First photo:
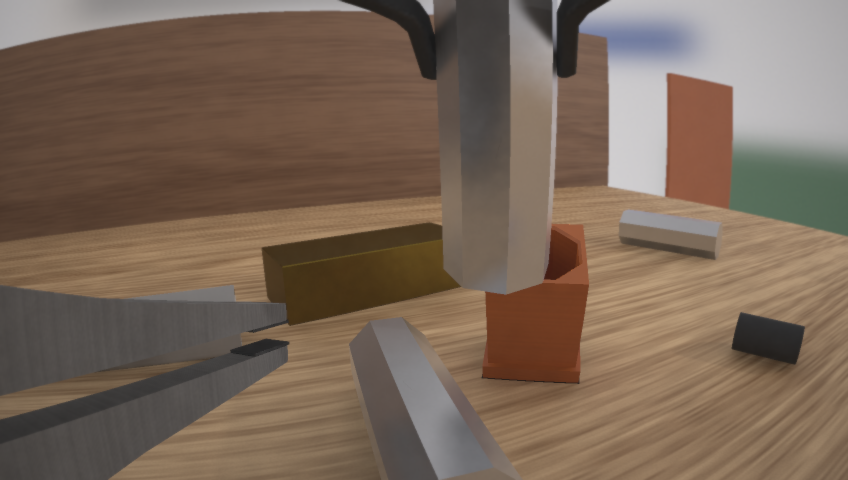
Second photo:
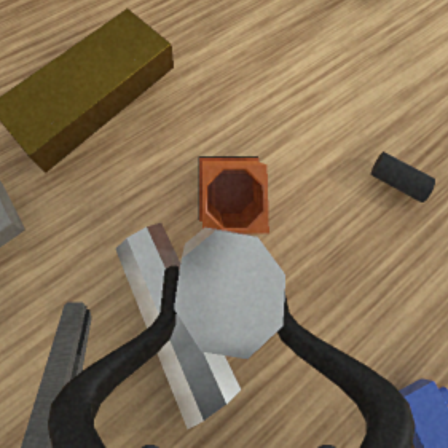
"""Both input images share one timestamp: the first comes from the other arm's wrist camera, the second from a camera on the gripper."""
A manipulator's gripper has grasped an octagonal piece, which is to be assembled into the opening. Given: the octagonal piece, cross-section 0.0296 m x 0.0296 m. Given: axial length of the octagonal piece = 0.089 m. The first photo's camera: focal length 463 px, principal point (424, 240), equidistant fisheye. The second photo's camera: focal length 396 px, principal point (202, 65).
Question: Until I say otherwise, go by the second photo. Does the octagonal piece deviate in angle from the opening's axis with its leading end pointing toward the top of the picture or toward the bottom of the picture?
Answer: Down
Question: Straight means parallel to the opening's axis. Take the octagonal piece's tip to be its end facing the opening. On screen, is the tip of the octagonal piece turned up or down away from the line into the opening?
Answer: down
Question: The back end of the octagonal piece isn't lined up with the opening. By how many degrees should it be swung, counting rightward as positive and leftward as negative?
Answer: -1.7°
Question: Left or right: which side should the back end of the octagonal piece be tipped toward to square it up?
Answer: Left
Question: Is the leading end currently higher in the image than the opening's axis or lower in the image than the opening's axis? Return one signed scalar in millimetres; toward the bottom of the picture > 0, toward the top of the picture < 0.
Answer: +27
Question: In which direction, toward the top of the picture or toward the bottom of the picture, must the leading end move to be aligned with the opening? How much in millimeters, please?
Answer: Up, 27 mm
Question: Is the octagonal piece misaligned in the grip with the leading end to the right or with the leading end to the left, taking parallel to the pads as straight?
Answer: Left
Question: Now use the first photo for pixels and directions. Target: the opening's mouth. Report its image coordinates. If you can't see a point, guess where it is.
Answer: (538, 250)
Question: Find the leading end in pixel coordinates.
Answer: (496, 266)
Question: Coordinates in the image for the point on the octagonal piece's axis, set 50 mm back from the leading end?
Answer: (498, 97)
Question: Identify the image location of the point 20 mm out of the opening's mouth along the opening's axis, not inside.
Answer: (539, 203)
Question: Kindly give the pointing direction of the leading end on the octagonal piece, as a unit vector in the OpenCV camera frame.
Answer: [0.05, 0.90, 0.43]
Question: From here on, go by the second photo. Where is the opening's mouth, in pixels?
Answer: (235, 198)
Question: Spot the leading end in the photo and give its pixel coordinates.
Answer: (213, 261)
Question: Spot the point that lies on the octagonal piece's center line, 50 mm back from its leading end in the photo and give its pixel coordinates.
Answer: (220, 274)
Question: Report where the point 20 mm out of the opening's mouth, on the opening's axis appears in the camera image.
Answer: (238, 204)
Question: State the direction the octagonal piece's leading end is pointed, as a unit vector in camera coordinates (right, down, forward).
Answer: [-0.03, 0.37, 0.93]
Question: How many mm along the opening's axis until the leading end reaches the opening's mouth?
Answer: 14 mm
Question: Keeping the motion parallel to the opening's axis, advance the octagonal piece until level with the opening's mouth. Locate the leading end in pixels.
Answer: (212, 253)
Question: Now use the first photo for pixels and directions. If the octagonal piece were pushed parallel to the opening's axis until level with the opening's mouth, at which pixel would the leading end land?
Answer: (497, 301)
